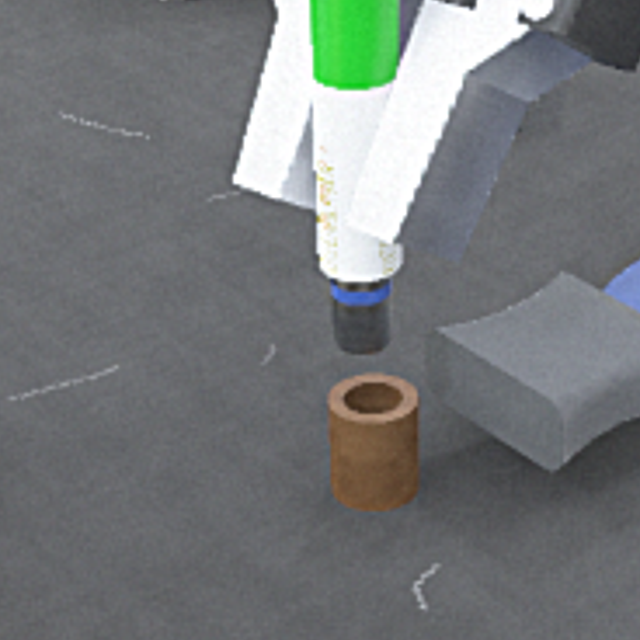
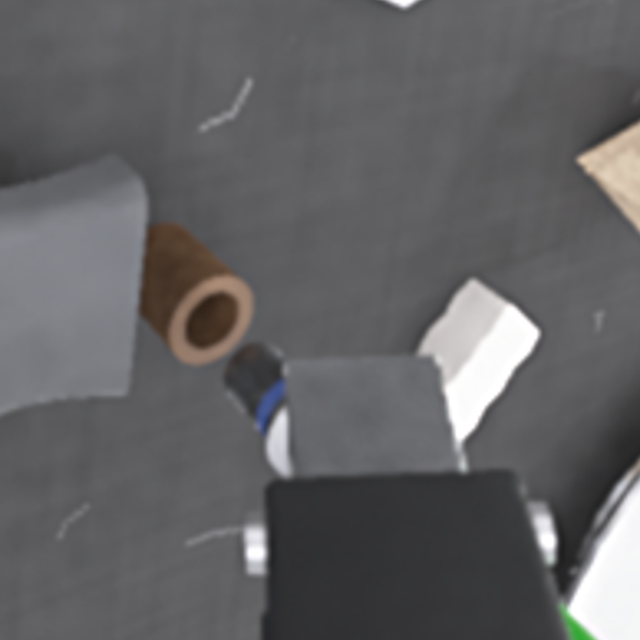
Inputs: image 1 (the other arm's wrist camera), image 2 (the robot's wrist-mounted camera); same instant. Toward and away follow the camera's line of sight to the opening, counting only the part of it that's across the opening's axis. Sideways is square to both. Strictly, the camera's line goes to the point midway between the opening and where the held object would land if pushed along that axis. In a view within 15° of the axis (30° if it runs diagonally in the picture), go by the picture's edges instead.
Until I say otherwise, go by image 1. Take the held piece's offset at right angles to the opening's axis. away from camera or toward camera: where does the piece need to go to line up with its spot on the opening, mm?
toward camera, 1.2 mm
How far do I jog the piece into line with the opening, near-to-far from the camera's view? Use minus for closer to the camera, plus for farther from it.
-1.2 mm
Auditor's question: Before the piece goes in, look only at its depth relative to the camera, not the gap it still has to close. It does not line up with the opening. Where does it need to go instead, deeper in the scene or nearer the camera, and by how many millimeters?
Nearer the camera, 1.2 mm
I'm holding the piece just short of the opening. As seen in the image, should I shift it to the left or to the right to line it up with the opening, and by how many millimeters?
To the right, 1.2 mm
